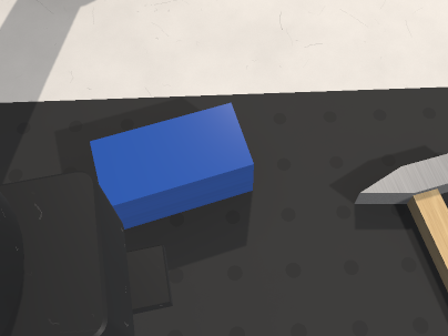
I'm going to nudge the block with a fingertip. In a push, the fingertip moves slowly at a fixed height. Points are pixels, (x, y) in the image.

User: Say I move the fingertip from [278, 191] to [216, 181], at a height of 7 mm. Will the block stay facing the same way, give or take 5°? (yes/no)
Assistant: yes
